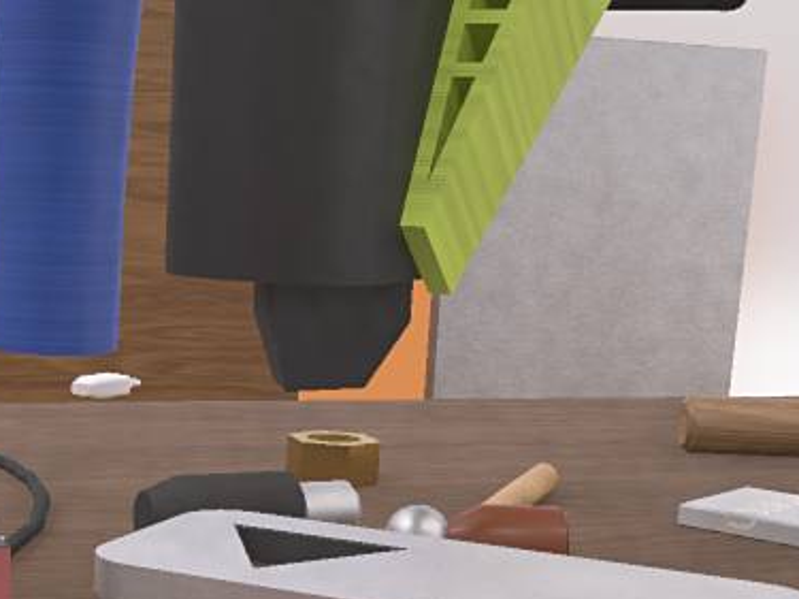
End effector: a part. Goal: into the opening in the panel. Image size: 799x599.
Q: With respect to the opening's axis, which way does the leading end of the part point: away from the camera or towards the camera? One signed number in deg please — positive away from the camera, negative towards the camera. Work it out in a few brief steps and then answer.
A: If it were straight, the part would be seen about 83° from end-on
It's seen about 83° from end-on
Its tail end leans 83 - 83 = 0°
So: 0
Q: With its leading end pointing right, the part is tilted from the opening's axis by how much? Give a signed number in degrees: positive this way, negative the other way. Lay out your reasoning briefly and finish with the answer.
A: Leading end at (307, 386)
50 mm back along its center line: (328, 27)
If it were straight, that would be at (328, 27)
The difference has a component of 0.0 px left
At about 7.25 px/mm, that's 0.0 / 7.25 = 0.0 mm
Its tail end leans asin(0.0 / 50) = 0° that way
So: 0
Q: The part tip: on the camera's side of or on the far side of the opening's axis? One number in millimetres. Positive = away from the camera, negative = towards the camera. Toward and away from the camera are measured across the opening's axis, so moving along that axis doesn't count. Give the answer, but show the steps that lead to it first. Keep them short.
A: Leading end at (307, 386), opening at (298, 546)
Gap along the axis ≈ 23.7 mm
Pushed straight in, it lands at (298, 546)
Its miss has a component of 0.0 px away from the camera
Scale that way ≈ 1.51 px/mm
Offset = 0.0 / 1.51 = 0.0 mm
So: 0.0
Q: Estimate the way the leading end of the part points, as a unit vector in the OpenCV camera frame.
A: [-0.04, 0.98, 0.21]
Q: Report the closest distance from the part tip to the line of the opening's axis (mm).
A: 0.0 mm
